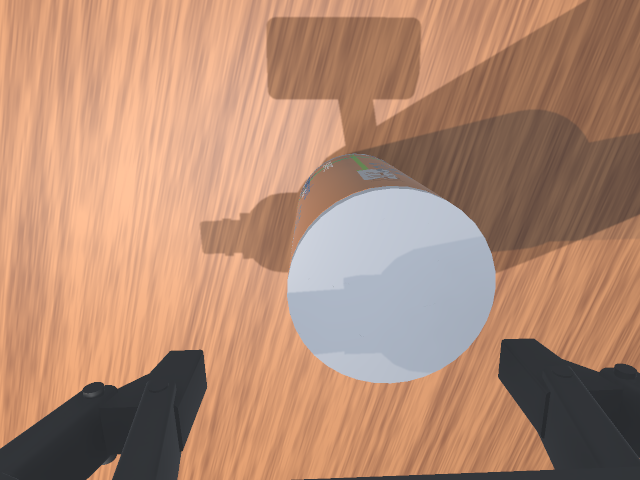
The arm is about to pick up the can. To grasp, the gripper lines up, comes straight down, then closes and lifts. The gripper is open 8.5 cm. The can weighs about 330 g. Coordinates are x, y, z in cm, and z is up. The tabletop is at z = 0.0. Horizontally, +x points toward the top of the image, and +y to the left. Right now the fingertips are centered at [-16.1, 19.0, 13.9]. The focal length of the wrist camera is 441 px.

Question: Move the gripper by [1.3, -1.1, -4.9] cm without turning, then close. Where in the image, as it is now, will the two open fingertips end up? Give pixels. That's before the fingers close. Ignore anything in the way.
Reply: [260, 268] and [478, 261]

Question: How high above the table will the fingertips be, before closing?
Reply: 8.9 cm

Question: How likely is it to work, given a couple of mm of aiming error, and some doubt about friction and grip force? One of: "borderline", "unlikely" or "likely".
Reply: likely
